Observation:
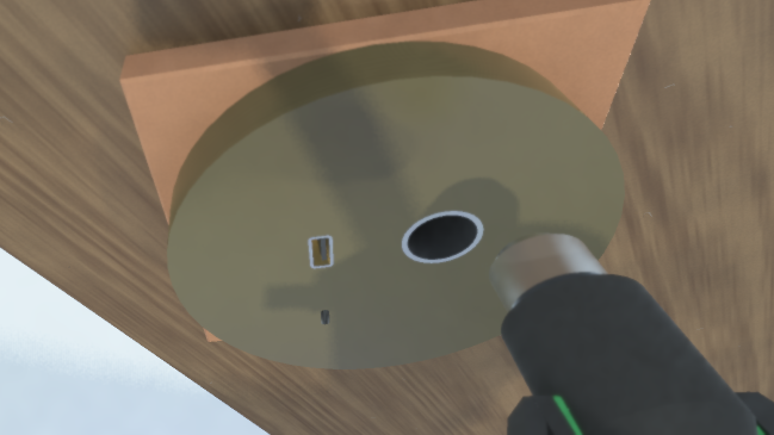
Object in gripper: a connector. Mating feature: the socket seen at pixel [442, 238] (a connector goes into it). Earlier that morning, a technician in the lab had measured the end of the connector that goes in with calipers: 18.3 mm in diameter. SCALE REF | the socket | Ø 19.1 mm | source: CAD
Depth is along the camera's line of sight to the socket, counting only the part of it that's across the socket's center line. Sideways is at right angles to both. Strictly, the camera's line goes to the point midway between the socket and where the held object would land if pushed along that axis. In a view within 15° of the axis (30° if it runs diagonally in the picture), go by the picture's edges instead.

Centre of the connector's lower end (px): (529, 254)
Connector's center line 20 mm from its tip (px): (594, 350)
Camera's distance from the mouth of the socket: 15.5 cm

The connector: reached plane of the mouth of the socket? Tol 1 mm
No
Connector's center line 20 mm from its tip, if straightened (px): (592, 352)
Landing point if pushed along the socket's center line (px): (470, 163)

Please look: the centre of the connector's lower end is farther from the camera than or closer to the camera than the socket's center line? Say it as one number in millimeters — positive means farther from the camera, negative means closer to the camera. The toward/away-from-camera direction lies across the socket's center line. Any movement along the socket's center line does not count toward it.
-23.6

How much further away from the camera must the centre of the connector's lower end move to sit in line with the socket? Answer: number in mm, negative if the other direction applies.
+23.6

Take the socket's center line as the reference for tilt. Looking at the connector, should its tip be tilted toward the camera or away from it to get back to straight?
toward

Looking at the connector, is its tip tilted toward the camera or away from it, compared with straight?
away

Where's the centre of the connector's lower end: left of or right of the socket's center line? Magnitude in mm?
15.2 mm right

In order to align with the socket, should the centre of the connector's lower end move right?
No

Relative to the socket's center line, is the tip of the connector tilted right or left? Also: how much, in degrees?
1° left

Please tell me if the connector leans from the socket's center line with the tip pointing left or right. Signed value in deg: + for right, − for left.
-1
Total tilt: 2°
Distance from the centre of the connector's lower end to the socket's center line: 28.1 mm
